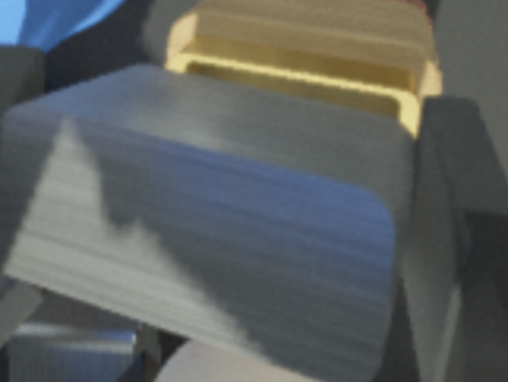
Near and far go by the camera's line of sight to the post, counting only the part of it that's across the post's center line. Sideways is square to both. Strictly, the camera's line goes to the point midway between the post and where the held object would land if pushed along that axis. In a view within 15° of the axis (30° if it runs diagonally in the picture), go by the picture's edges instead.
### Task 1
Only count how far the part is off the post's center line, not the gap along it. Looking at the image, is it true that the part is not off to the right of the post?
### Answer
Yes
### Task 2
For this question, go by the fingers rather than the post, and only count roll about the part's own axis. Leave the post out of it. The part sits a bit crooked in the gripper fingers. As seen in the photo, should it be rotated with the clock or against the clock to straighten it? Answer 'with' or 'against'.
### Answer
against
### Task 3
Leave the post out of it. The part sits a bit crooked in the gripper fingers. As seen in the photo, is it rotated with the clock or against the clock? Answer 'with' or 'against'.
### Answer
with
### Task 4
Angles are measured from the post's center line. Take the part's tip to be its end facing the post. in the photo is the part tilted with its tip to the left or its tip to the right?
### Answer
right
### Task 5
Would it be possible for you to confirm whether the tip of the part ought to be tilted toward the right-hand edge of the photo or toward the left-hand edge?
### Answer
It ought to be tilted toward the left-hand edge.
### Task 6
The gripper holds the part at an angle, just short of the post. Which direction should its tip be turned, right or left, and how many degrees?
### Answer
Left, 8 degrees
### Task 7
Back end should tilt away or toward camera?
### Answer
away
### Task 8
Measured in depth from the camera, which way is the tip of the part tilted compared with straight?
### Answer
Away from the camera
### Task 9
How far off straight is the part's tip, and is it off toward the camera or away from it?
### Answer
5°, away from the camera
